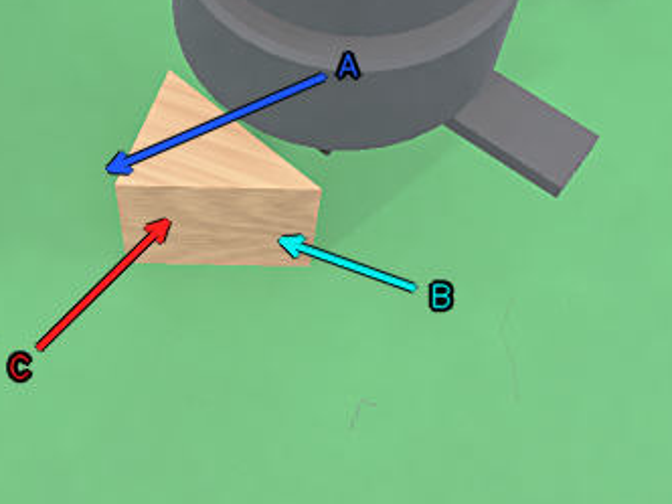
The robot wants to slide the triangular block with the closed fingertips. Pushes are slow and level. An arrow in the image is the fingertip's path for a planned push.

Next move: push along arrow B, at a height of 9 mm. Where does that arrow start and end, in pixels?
From [412, 287] to [283, 241]

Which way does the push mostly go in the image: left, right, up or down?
left

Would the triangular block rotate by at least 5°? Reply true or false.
false
